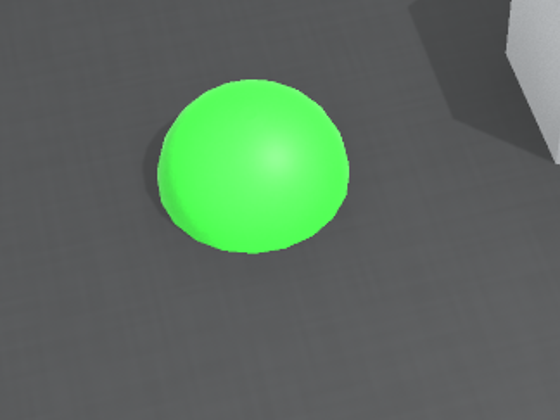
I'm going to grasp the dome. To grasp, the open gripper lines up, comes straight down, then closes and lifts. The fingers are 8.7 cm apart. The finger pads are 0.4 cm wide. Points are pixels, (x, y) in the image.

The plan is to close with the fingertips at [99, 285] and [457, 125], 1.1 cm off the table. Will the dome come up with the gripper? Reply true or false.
false
